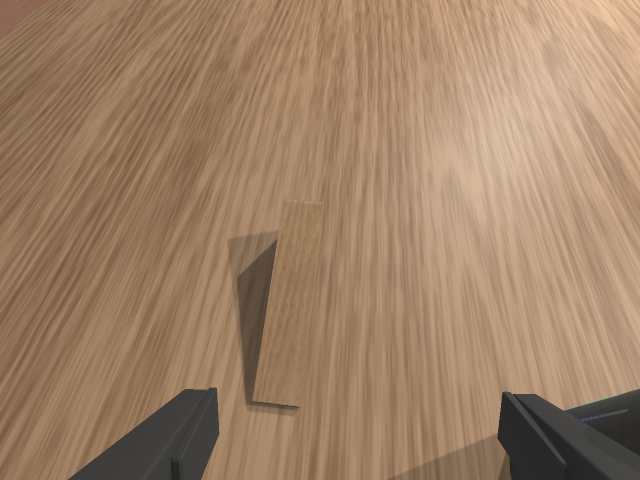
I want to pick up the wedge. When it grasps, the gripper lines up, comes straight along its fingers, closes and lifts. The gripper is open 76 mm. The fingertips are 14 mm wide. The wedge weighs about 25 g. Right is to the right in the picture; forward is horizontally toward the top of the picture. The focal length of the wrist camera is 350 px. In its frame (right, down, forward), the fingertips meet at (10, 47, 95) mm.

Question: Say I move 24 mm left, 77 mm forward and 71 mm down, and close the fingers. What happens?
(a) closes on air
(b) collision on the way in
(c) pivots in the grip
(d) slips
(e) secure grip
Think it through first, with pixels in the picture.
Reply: Open fingertips: (228, 279) and (363, 281)
Their height above the table: 13 mm
Way in: clear.
The fingers overlap it by 11 mm from their tips.
Width at the pads: 24 mm
Once gripped, the pads press on it head-on.
Weight: about 25 g
Center of mass: (295, 273)
The pads can hold that.
Answer: e

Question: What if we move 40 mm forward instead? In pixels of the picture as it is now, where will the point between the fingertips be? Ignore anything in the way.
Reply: (351, 281)

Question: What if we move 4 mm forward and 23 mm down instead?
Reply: (351, 409)
